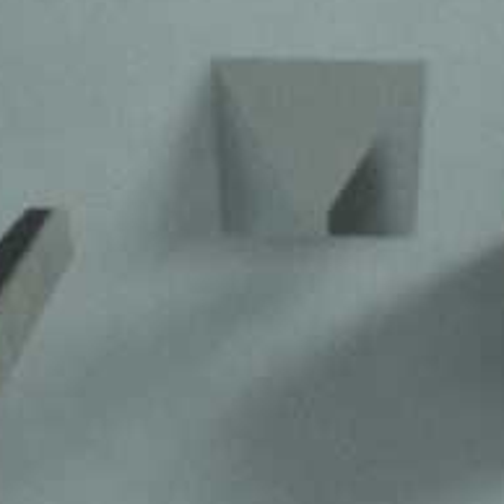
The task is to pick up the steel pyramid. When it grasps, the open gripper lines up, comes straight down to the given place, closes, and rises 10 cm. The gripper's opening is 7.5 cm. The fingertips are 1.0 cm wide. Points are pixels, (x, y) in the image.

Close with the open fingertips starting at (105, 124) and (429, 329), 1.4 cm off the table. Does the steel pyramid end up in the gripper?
No
